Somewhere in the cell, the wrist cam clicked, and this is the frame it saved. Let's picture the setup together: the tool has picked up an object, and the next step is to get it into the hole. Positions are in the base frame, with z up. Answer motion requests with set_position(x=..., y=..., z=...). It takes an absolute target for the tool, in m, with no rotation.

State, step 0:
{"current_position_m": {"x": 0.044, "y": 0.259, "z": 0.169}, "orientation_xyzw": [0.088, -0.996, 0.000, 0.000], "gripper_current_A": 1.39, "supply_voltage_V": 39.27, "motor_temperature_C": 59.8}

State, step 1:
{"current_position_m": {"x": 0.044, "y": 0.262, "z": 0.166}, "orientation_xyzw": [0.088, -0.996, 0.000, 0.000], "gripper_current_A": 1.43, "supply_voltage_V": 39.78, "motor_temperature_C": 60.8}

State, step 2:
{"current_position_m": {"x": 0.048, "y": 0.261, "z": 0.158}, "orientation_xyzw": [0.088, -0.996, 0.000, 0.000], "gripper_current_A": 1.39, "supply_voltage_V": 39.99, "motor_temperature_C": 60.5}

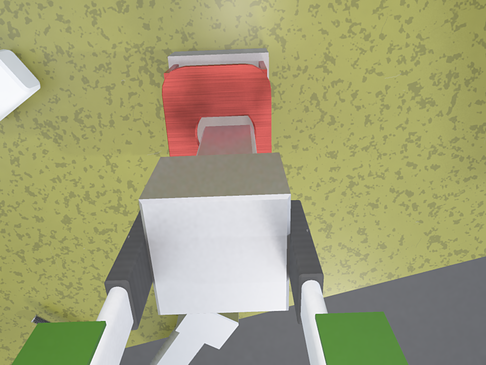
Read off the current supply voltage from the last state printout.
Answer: 39.99 V
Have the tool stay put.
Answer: set_position(x=0.048, y=0.261, z=0.158)
